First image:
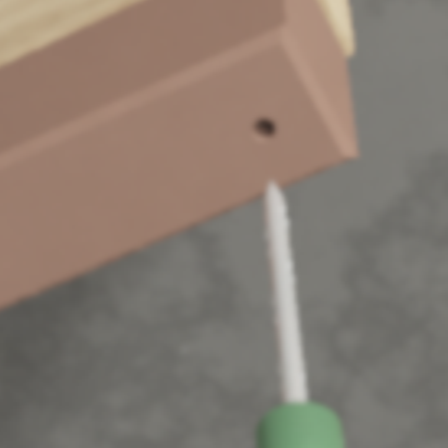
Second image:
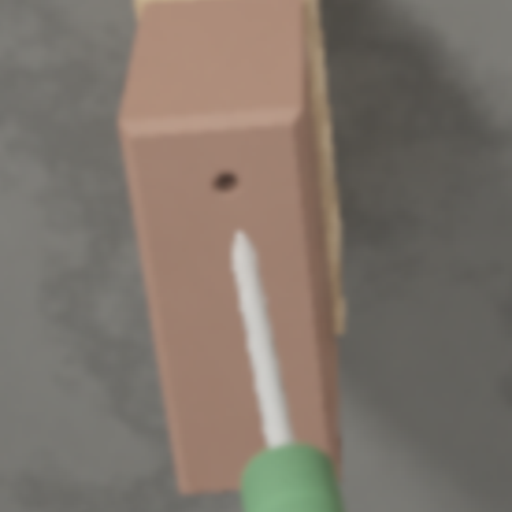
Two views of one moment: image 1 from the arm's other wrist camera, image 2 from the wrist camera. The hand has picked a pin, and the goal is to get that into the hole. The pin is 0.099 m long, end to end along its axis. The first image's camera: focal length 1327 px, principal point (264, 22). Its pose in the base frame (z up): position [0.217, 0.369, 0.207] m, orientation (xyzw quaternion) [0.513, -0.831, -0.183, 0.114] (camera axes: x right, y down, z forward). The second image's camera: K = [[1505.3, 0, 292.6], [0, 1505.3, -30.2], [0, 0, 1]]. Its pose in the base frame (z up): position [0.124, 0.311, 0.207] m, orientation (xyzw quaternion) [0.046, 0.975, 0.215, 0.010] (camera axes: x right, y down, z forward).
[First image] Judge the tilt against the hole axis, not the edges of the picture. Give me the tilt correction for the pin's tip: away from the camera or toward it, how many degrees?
Away from the camera, 7°
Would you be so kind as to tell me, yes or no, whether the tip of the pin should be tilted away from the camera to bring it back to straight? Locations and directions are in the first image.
Yes
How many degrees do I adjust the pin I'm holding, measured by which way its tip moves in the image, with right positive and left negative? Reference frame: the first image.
3°
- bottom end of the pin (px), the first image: (271, 182)
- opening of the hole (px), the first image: (264, 129)
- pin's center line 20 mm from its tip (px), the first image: (283, 297)
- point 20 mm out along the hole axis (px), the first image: (264, 214)
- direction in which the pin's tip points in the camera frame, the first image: [-0.06, -0.53, 0.84]
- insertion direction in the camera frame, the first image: [0.00, -0.42, 0.91]
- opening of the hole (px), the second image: (226, 184)
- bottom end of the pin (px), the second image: (240, 233)
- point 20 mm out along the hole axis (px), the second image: (218, 287)
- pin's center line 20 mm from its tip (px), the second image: (262, 346)
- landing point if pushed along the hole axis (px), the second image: (243, 183)
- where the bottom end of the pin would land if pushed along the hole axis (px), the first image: (270, 141)
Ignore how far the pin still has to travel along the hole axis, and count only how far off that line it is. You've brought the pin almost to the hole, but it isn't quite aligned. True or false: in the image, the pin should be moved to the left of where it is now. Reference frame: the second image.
True
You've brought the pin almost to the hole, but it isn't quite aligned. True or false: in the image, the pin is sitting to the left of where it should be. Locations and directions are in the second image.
False
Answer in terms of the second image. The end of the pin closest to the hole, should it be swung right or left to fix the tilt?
It should be swung right.
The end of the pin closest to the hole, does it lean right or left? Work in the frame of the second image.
It leans left.
